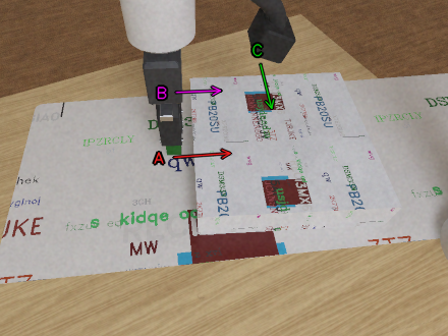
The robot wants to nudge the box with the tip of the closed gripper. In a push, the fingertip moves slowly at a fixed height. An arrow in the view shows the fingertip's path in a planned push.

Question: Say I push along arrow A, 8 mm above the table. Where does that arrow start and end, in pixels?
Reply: From (174, 157) to (230, 153)

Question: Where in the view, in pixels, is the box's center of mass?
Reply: (277, 144)

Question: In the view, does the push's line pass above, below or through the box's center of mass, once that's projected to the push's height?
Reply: Through it

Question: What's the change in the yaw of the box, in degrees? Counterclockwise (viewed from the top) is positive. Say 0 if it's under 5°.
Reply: 0
